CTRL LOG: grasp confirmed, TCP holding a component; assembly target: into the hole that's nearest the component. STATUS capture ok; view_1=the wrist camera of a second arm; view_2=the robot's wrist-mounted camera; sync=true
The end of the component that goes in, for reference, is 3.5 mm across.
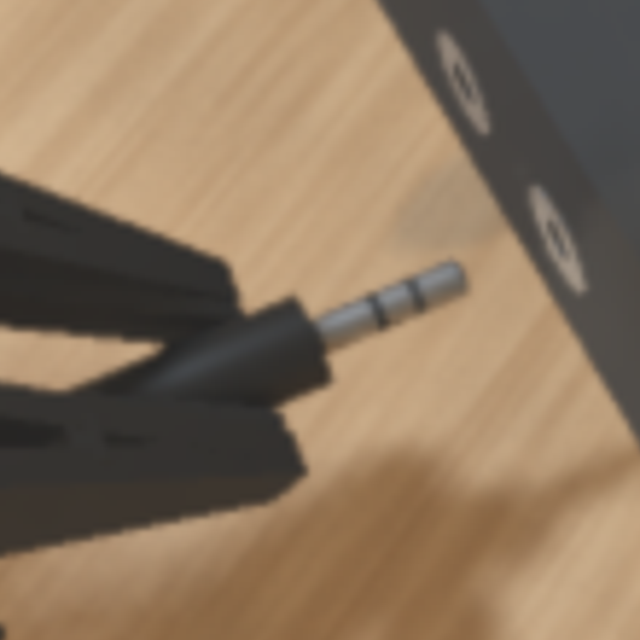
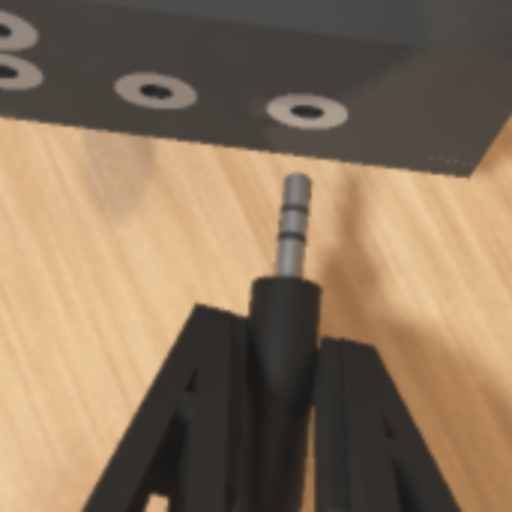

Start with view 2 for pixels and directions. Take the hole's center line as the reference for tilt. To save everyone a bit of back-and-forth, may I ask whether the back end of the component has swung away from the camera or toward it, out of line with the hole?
Toward
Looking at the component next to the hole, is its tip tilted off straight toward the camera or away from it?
Its tip is tilted off away from the camera.
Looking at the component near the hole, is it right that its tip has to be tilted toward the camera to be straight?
Yes
